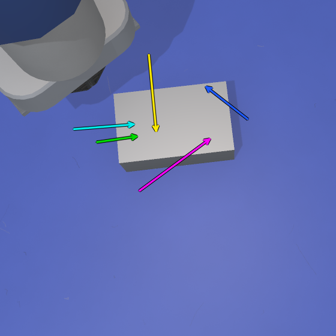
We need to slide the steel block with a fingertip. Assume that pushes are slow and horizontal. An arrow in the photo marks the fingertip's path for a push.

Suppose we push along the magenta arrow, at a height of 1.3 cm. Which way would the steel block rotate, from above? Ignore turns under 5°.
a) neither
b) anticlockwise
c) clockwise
b

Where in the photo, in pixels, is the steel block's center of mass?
(175, 127)

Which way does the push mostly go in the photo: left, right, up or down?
right

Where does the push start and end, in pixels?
From (139, 190) to (209, 139)
